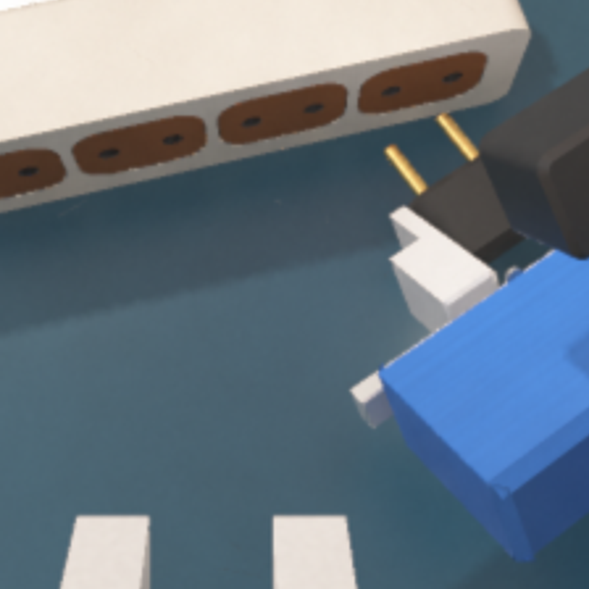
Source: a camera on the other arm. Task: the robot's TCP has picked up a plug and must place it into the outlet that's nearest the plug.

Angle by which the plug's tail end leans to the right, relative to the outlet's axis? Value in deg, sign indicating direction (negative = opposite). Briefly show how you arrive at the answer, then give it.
Tip at (414, 132)
30 mm back along its center line: (478, 213)
If it were straight, that would be at (446, 227)
The difference has a component of 35.6 px to the right
At about 3.57 px/mm, that's 35.6 / 3.57 = 10.0 mm
Its tail end leans asin(10.0 / 30) = 19° that way, so its tip points to the left
Answer: 19
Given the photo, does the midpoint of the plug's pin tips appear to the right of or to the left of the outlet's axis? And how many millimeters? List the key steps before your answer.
Tip at (414, 132), outlet at (421, 84)
Gap along the axis ≈ 13.4 mm
Pushed straight in, it lands at (401, 92)
Its miss has a component of 21.5 px to the left
Scale that way ≈ 3.37 px/mm
Offset = 21.5 / 3.37 = 6.4 mm
Answer: left, 6.4 mm
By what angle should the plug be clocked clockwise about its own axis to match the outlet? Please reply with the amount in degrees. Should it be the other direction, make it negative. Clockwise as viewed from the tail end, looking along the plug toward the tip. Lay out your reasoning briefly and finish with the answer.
Across its tip, its midline runs from (383, 151) to (445, 112)
Matched to the outlet, that would run from (382, 152) to (446, 112)
So it's rolled about 2° clockwise
Answer: -2
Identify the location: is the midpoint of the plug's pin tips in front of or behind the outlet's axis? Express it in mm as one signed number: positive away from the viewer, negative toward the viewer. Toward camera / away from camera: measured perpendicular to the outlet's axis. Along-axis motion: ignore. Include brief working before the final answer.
Tip at (414, 132), outlet at (421, 84)
Gap along the axis ≈ 13.4 mm
Pushed straight in, it lands at (401, 92)
Its miss has a component of 1.1 px away from the viewer
Scale that way ≈ 1.33 px/mm
Offset = 1.1 / 1.33 = 0.8 mm
Answer: 0.8
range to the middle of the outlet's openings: 34.5 cm
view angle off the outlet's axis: 67°
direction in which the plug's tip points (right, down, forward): [-0.54, -0.73, 0.41]
